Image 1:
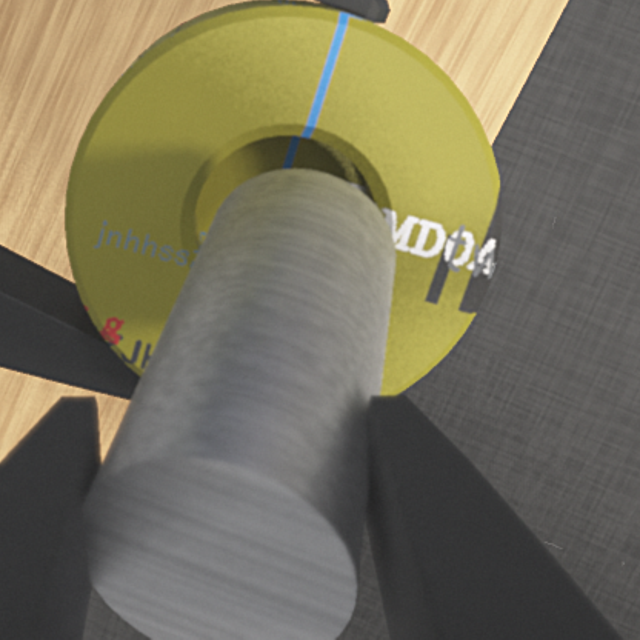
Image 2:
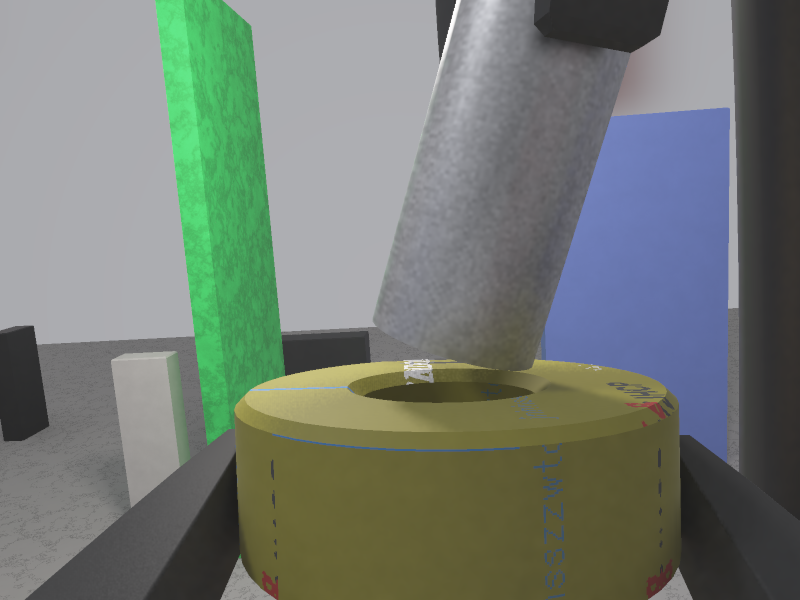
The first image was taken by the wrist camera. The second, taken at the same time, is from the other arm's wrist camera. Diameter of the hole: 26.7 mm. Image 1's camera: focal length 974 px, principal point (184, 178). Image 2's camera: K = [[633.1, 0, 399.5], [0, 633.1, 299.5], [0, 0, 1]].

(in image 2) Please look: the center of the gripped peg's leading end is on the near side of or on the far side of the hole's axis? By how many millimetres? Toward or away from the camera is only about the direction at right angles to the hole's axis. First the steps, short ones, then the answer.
Image 2: tip at (452, 339), hole at (447, 383)
Image 1: tip at (300, 252), hole at (286, 228)
Let g be the gap along the axis, d the offset away from image 2's camera, and s the offset to the right in image 2
s ≈ 0.9 mm
In image 2 it looks 6.7 mm out along the axis: 0.99 g + 0.16 d = 6.7
In image 1 it looks 1.3 mm across the axis (right is positive): 0.84 d - 0.54 s = 1.3
Solving: g = 6.4 mm, d = 2.1 mm
Final answer: far side, 2.1 mm
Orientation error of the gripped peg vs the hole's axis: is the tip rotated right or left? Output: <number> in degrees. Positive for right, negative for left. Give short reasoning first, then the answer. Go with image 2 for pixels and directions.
Tip at (452, 339)
30 mm back along its center line: (507, 148)
If it were straight, that would be at (446, 145)
The difference has a component of 59.5 px right
At about 6.68 px/mm, that's 59.5 / 6.68 = 8.9 mm
Its tail end leans asin(8.9 / 30) = 17° that way, so its tip points left
Final answer: -17
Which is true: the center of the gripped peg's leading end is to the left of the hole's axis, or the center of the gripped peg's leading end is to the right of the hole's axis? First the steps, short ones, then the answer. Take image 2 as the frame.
Tip at (452, 339), hole at (447, 383)
Gap along the axis ≈ 6.4 mm
Pushed straight in, it lands at (453, 380)
Its miss has a component of 5.6 px right
Scale that way ≈ 6.5 px/mm
Offset = 5.6 / 6.5 = 0.9 mm
Final answer: right
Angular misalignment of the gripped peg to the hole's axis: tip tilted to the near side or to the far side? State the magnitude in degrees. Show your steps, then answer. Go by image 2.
If it were straight, the gripped peg would be seen about 84° from end-on
It's seen about 78° from end-on
Its tail end leans 84 - 78 = 6° to the near side, so its tip points to the far side
Final answer: far side, 6 degrees
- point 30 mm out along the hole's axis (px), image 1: (301, 301)
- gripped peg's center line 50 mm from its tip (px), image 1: (223, 526)
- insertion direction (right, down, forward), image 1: [0.04, -0.23, 0.97]
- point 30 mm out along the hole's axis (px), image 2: (442, 185)
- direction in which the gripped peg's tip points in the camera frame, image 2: [-0.26, 0.95, 0.17]
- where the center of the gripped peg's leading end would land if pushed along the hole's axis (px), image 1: (297, 238)
